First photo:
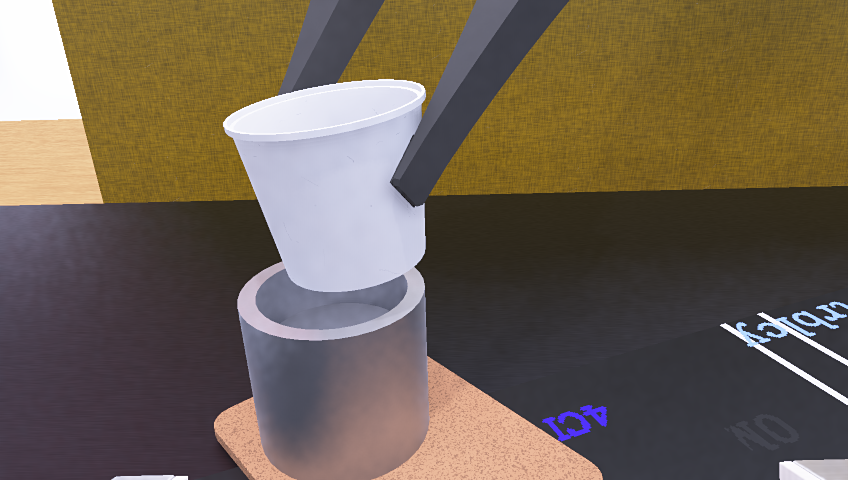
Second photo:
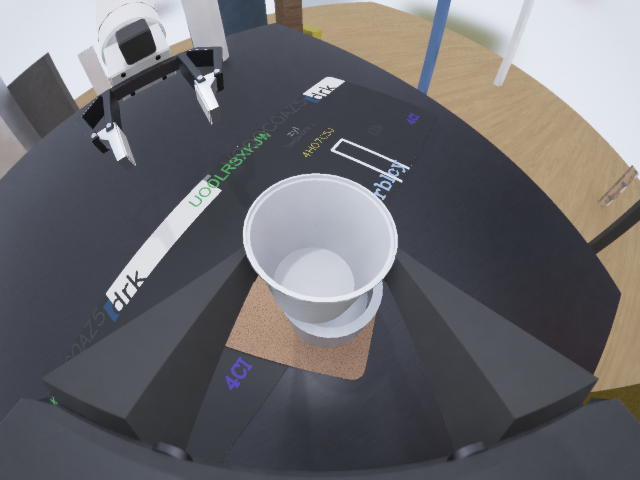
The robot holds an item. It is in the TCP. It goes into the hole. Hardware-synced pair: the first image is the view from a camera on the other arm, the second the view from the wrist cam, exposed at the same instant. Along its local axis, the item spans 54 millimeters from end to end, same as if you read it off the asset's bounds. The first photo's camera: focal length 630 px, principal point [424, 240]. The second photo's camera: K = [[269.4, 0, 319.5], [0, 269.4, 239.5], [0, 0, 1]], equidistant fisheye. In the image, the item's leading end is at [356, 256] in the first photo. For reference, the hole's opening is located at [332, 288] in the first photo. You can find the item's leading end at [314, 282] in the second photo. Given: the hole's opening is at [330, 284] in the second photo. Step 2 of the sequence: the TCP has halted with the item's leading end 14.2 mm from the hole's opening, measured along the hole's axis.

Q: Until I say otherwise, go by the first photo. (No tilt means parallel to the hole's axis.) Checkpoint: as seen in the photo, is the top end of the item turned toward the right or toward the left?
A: left
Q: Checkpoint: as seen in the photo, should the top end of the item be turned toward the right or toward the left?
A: right
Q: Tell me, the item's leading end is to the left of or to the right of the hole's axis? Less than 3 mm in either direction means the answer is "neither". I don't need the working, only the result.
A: right
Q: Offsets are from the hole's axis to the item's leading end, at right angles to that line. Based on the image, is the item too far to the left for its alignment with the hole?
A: No
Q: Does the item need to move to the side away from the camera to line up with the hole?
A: Yes
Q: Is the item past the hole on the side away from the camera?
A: No
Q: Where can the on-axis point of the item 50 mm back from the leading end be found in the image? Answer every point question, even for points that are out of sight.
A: [328, 117]
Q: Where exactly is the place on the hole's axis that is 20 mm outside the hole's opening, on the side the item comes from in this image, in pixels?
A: [327, 239]
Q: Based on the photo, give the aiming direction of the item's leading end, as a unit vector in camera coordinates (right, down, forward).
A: [0.14, 0.90, 0.42]
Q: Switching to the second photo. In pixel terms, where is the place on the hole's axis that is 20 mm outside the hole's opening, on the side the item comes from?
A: [331, 273]
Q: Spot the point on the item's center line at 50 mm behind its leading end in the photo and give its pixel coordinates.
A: [320, 233]
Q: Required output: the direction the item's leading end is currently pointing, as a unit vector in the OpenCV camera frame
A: [-0.08, 0.55, 0.83]
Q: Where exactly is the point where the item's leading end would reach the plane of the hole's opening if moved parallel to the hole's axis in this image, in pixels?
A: [314, 290]
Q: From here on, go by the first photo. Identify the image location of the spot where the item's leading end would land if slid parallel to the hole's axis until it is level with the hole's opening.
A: [359, 291]
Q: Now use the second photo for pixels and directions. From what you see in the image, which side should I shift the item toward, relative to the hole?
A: The right
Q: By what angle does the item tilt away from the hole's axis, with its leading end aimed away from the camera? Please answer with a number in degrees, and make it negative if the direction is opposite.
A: -4.5
